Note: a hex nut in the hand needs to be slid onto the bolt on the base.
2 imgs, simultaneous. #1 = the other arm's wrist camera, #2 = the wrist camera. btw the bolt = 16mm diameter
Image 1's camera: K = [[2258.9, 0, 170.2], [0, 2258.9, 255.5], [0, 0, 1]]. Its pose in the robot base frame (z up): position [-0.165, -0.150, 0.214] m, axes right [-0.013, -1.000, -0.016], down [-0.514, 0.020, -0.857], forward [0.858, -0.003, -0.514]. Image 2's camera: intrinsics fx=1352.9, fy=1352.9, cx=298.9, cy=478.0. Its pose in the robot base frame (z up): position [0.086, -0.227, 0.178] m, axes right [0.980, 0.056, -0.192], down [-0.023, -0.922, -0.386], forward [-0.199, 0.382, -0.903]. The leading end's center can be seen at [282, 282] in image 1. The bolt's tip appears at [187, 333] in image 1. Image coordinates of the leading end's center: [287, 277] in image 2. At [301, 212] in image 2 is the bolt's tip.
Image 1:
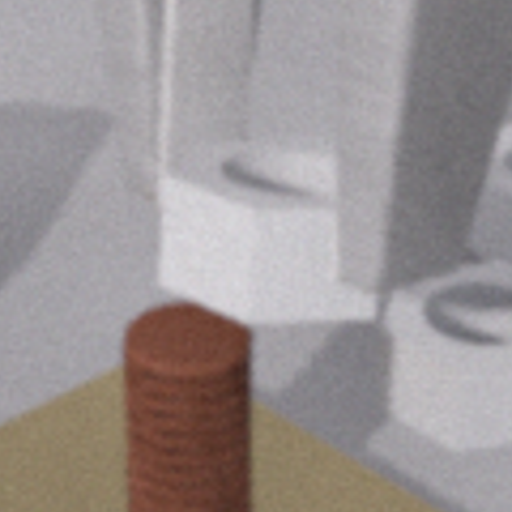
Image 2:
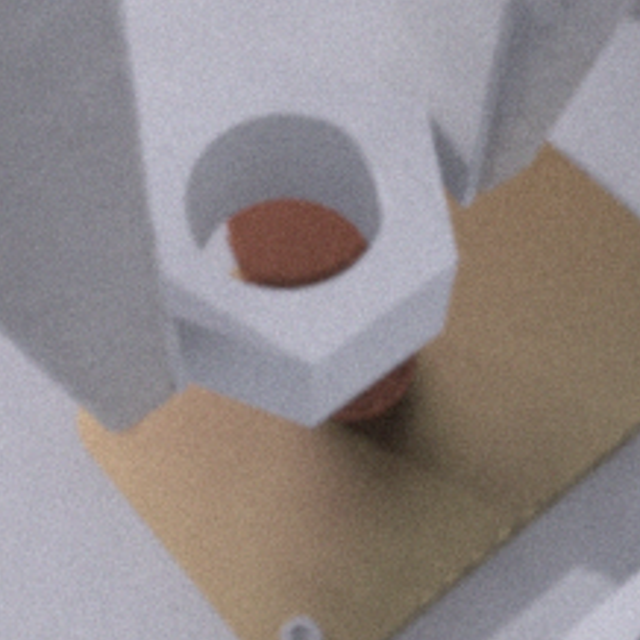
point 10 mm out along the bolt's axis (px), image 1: [186, 261]
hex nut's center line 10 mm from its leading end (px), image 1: [288, 202]
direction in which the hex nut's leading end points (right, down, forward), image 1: [-0.05, 0.94, 0.34]
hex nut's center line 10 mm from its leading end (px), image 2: [285, 222]
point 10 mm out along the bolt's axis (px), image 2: [280, 150]
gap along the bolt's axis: 6.4 mm
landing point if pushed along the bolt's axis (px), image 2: [300, 312]
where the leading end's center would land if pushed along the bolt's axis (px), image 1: [282, 328]

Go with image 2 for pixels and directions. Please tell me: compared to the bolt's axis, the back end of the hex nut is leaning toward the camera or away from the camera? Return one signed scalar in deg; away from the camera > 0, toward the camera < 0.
-7

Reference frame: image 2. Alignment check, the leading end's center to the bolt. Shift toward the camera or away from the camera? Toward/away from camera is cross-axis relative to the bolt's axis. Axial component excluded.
away

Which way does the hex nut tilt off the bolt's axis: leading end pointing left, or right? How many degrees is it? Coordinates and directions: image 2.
left, 9°

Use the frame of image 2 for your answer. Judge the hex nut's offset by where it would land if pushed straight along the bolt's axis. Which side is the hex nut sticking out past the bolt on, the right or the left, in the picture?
left

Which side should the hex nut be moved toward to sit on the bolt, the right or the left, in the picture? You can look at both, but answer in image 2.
right

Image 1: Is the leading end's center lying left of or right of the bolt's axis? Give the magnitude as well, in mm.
right, 11.2 mm

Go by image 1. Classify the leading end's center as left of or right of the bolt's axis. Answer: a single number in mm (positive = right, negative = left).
11.2
